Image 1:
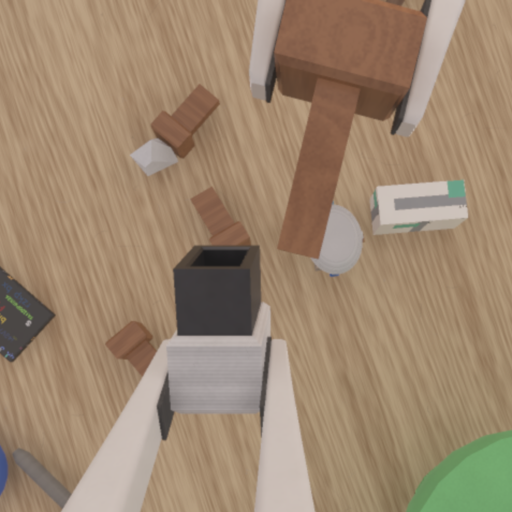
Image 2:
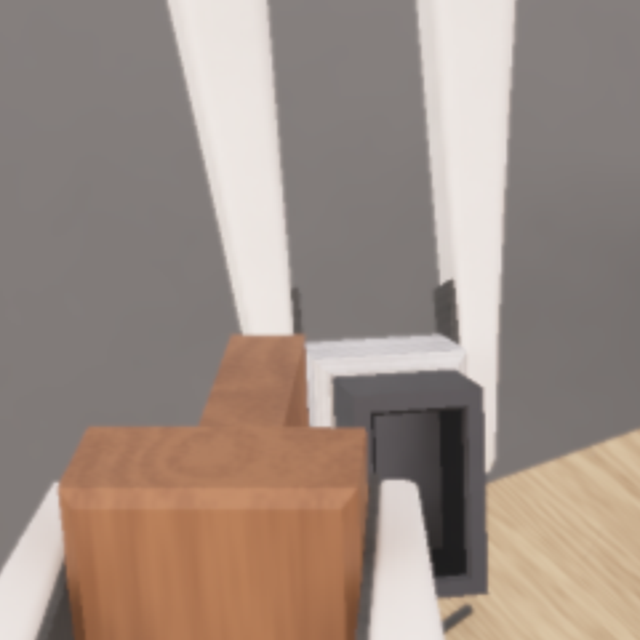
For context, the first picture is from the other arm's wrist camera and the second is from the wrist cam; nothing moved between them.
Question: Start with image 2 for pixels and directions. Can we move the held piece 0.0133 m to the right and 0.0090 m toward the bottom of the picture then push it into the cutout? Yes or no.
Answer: No. Swing the held piece's back end 13.5° to the right and 12.4° toward the top of the picture, pivoting on its tip. Then make that move, and slide it straight in.

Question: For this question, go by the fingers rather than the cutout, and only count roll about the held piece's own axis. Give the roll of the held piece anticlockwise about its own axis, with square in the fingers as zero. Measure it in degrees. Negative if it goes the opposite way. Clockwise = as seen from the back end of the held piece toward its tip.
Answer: 0.0

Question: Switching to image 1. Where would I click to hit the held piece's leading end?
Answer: [297, 254]

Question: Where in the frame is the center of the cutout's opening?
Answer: [220, 256]

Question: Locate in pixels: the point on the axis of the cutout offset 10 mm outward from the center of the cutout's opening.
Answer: [217, 195]

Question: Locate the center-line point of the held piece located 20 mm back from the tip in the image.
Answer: [329, 122]

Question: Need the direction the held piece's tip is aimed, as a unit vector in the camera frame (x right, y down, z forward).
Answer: [-0.24, 0.97, 0.09]

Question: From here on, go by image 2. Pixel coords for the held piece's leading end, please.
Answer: [272, 409]

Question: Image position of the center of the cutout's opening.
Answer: [422, 497]

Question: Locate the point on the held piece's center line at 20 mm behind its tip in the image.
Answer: [243, 517]

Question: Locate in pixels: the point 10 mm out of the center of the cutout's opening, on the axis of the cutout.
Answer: [448, 525]

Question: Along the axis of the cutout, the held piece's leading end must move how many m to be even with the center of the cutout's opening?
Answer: 0.0023 m

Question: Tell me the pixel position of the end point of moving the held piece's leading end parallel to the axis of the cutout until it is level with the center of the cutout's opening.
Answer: [268, 404]

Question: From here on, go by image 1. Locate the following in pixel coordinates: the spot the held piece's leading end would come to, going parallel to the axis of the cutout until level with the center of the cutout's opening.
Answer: [297, 268]
